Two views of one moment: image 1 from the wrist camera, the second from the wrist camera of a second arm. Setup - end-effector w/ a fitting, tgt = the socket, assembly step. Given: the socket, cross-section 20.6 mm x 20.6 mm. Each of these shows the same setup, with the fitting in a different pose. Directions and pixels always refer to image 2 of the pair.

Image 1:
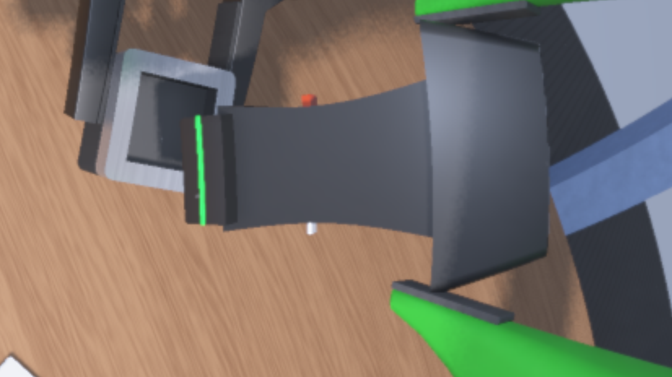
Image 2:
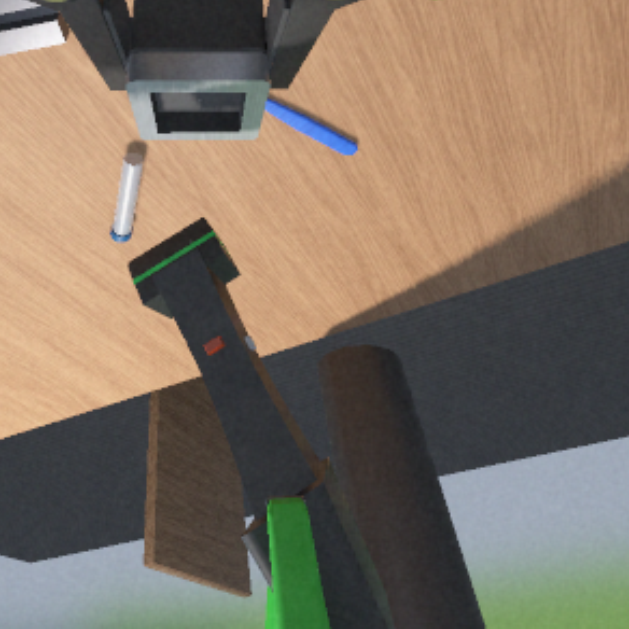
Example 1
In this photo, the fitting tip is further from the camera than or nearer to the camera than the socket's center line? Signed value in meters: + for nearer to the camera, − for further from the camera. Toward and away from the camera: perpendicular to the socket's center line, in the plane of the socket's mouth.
-0.0086
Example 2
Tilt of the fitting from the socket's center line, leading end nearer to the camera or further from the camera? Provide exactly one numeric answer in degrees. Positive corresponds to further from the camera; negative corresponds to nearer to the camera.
12.3
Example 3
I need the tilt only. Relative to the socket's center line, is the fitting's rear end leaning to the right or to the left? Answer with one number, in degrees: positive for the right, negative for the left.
26.6
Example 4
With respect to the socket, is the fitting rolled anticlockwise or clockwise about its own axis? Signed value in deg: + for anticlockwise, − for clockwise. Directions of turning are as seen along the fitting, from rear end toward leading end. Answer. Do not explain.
12.4
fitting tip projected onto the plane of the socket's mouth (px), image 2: x=180, y=129

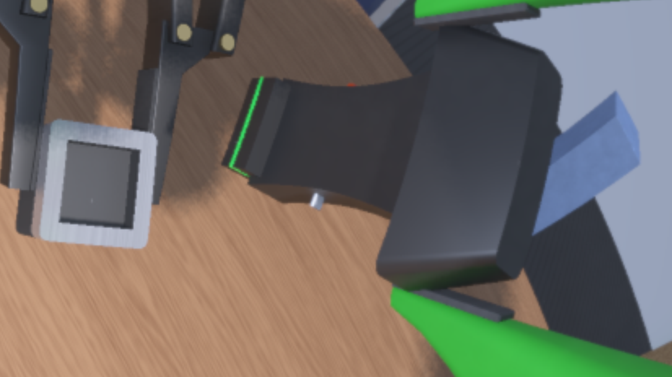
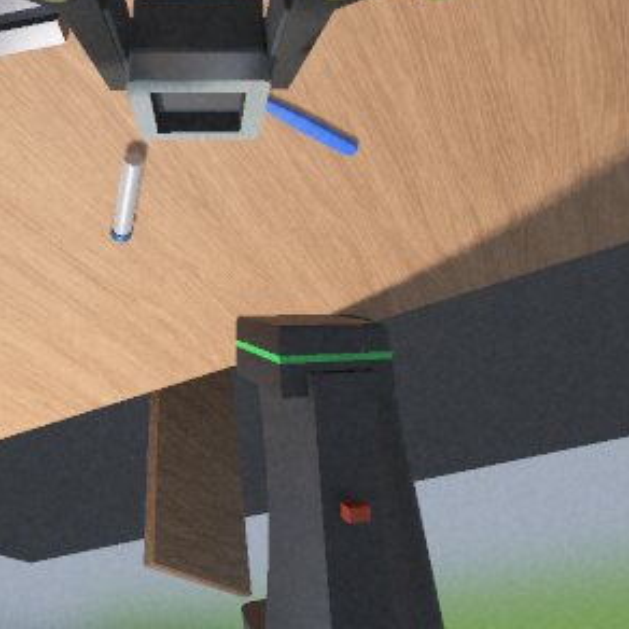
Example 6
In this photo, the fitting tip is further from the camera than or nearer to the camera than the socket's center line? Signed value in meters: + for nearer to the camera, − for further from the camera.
0.0084
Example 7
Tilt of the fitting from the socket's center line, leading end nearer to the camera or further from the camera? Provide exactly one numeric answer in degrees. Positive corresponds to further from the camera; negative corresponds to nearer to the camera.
-8.2
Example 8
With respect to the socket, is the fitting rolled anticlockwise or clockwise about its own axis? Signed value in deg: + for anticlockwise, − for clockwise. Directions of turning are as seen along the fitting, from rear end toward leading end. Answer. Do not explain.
-16.2
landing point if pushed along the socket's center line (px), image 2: x=282, y=93

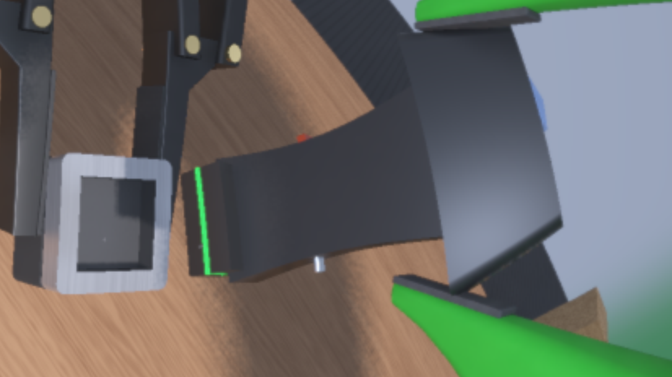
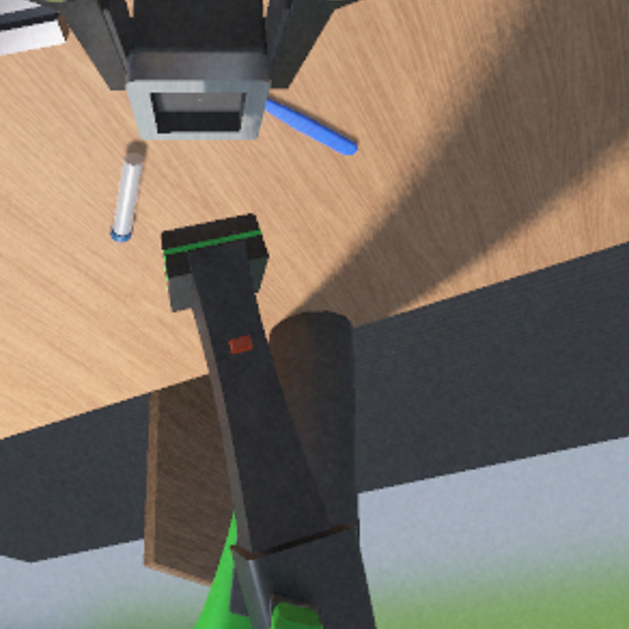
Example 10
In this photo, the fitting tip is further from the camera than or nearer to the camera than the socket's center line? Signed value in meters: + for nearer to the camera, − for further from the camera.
0.0000
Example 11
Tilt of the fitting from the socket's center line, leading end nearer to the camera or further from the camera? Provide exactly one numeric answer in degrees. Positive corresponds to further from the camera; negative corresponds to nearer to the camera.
12.8
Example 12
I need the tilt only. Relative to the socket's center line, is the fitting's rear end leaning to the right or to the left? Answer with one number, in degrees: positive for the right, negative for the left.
13.1
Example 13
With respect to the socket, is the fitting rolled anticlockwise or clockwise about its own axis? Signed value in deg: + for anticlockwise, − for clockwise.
-2.6
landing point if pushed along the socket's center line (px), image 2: x=205, y=114

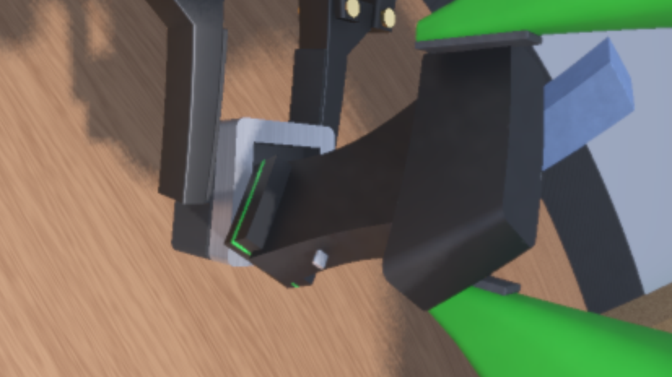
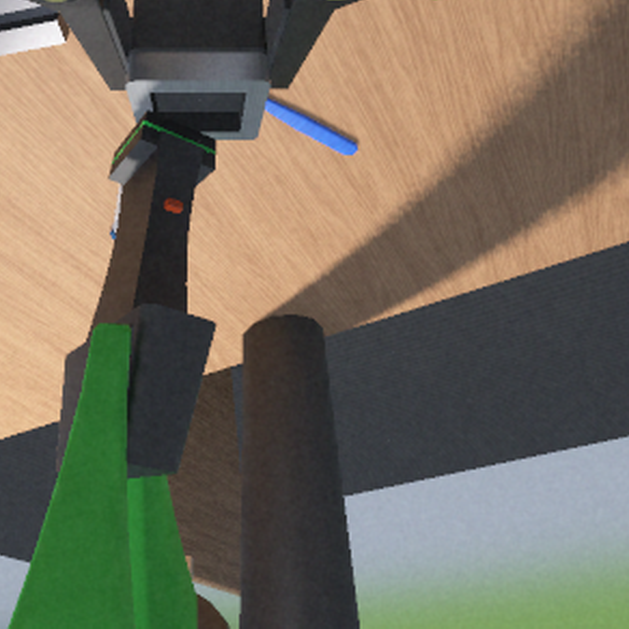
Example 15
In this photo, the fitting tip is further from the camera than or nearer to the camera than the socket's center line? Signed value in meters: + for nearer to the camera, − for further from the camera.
-0.0071
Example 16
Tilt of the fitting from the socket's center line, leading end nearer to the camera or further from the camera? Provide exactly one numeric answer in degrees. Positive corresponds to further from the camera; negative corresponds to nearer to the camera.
14.9
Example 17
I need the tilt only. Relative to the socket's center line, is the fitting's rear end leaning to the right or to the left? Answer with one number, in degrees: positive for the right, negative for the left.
-5.0
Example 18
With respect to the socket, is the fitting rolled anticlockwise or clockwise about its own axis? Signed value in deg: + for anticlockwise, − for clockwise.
-30.2
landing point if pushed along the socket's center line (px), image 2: x=165, y=126

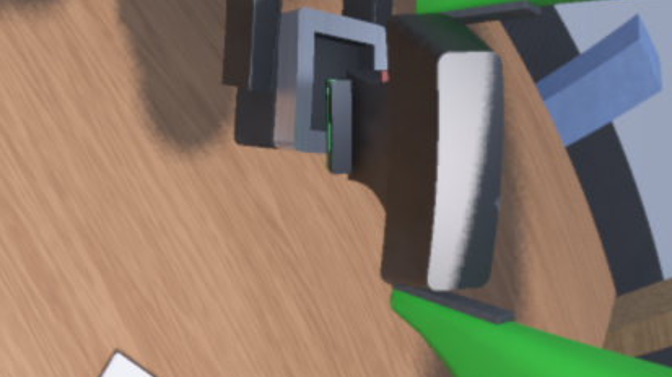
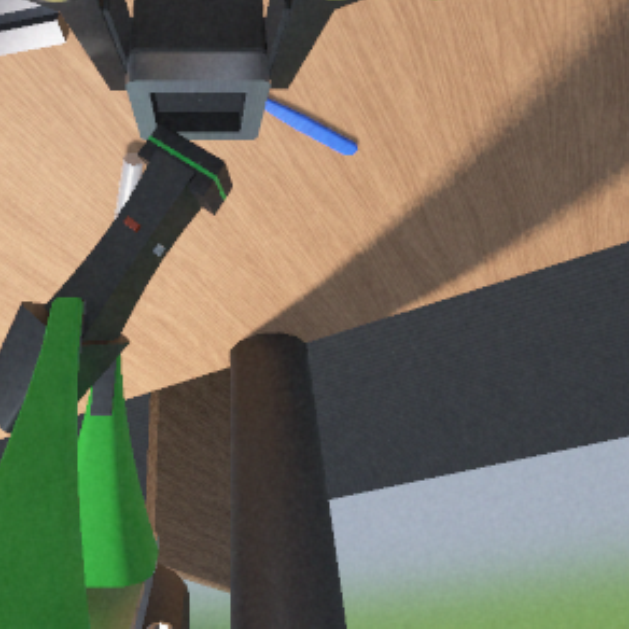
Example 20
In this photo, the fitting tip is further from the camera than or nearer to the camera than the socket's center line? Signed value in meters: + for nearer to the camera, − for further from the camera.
-0.0077
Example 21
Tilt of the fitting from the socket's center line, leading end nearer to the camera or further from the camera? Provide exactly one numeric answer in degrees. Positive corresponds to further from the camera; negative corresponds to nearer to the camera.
-8.5
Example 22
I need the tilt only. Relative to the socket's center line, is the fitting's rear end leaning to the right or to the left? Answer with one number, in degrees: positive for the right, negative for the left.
-33.6
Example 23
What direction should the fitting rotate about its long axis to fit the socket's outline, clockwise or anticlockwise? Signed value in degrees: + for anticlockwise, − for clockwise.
-8.1
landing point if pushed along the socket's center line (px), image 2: x=198, y=128

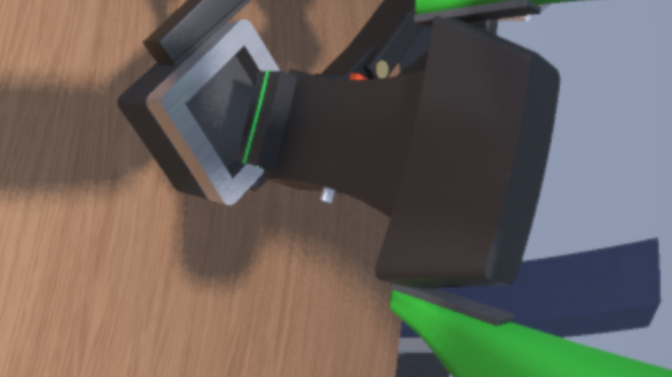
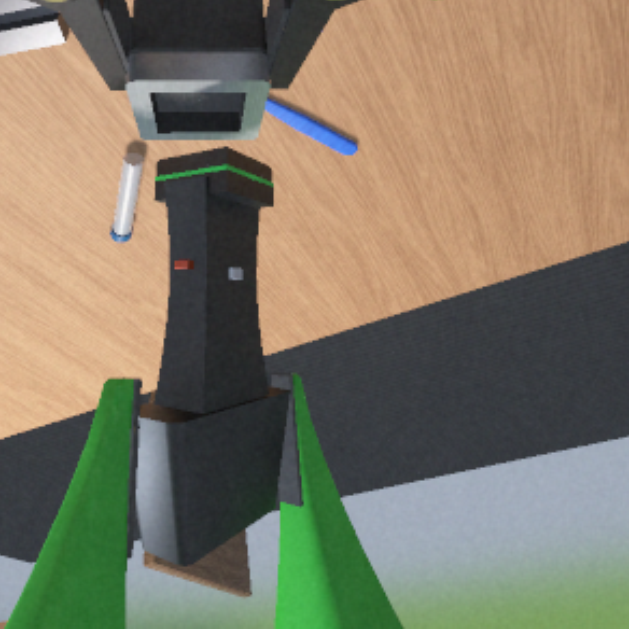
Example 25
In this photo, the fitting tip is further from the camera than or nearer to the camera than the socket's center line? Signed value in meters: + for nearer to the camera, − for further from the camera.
-0.0002
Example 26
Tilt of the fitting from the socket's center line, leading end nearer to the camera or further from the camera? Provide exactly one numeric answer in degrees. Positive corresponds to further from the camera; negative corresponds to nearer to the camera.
-5.6
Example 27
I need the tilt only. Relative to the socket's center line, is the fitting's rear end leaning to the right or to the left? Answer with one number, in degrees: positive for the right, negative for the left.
-0.8
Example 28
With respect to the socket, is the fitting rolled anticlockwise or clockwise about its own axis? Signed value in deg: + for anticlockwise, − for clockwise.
35.6
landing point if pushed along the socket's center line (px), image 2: x=214, y=114
